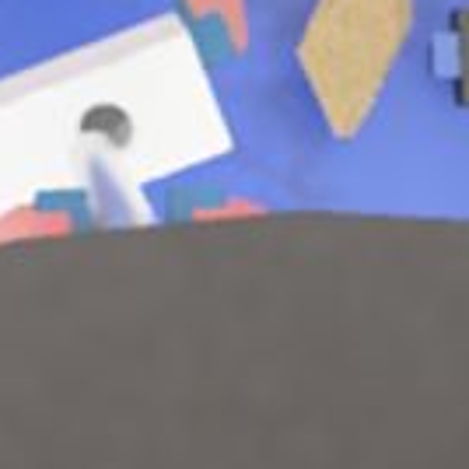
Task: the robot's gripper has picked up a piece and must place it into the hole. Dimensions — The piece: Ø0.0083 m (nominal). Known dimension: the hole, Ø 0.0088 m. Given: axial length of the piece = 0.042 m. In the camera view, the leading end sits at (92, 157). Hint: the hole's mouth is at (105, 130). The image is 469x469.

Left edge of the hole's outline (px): (78, 132)
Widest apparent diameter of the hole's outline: 55 px
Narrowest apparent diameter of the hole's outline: 53 px
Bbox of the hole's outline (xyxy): [78, 104, 133, 157]
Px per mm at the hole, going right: 6.3
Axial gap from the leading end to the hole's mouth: 0.0069 m
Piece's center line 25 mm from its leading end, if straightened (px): (95, 220)
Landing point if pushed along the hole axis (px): (91, 144)
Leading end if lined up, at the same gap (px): (107, 143)
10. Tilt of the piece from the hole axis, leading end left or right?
Left
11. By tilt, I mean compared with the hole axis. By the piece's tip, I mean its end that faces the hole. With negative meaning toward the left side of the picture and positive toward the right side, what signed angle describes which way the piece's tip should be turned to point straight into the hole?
+7°
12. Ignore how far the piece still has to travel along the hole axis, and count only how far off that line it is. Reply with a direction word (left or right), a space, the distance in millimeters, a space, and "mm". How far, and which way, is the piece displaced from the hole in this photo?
left 2.3 mm
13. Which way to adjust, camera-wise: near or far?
Near.
